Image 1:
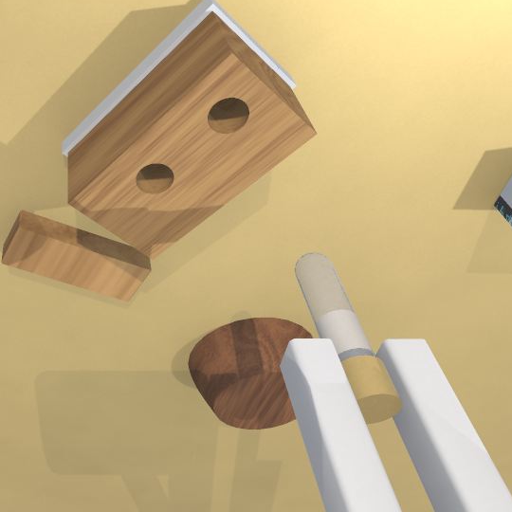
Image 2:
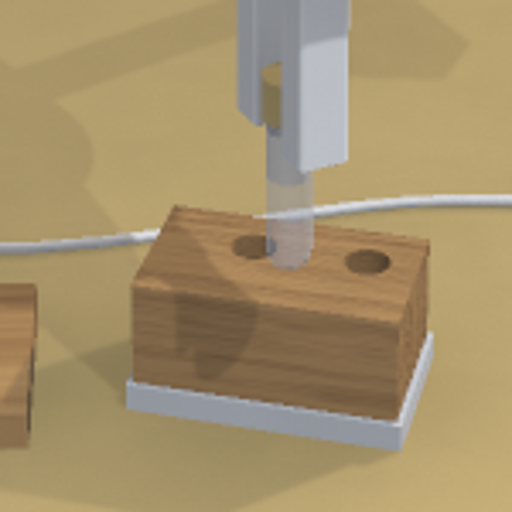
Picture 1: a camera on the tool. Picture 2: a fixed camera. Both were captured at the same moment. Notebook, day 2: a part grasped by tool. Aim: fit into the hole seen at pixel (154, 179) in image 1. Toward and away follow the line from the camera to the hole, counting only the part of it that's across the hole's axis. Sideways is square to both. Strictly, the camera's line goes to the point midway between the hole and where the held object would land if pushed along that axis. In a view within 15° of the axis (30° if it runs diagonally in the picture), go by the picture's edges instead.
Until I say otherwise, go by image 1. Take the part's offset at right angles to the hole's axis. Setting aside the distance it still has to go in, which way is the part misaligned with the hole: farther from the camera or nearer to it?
Farther
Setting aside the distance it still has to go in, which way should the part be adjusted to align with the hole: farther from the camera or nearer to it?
Nearer
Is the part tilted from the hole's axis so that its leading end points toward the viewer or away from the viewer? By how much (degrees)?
0 deg
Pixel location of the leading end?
[308, 258]
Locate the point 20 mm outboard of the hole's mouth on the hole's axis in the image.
[164, 234]
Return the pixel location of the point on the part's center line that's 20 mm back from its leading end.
[337, 325]
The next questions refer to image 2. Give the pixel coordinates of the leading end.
[288, 266]
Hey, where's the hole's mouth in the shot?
[253, 246]
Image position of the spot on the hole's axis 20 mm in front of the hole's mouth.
[252, 158]
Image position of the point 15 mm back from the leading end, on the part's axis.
[289, 194]
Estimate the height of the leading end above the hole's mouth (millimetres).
18
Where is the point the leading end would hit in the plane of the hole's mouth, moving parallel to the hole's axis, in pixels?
[288, 348]
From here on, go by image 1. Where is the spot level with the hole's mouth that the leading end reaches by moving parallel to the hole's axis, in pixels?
[287, 209]
